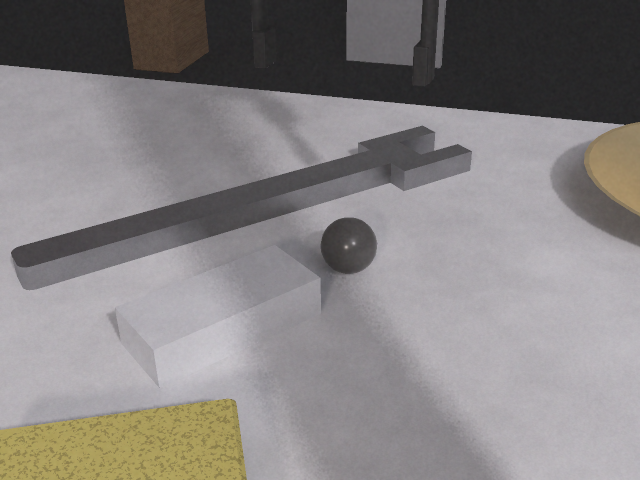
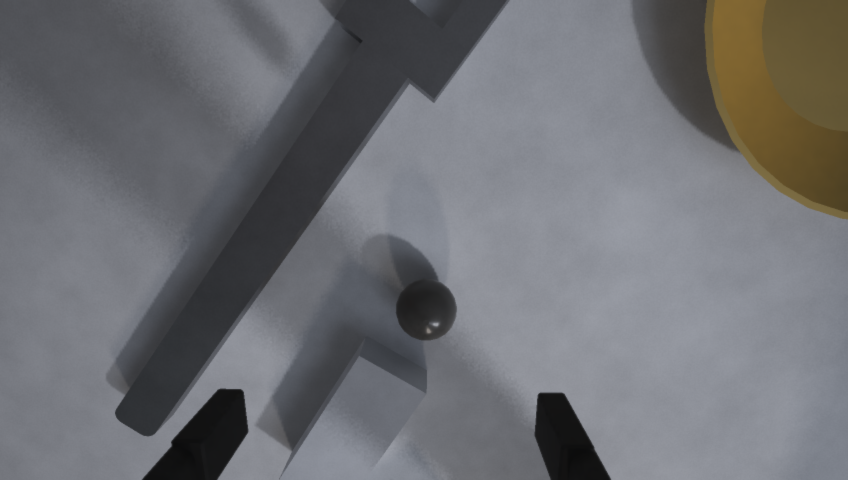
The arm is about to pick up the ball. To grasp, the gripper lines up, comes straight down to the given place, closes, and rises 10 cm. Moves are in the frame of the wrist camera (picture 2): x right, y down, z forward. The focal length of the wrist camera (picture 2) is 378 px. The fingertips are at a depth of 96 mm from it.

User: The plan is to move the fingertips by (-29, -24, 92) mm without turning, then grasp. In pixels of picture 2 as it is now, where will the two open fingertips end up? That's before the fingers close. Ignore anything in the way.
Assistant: (274, 278) and (421, 279)

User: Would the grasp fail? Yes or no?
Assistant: Yes
